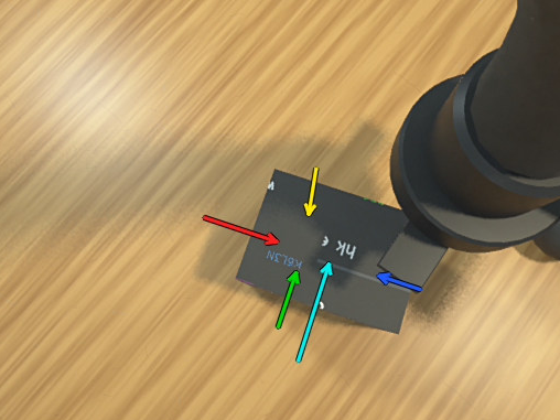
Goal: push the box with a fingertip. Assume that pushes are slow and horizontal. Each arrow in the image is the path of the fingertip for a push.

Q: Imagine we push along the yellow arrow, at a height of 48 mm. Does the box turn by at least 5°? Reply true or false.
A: true
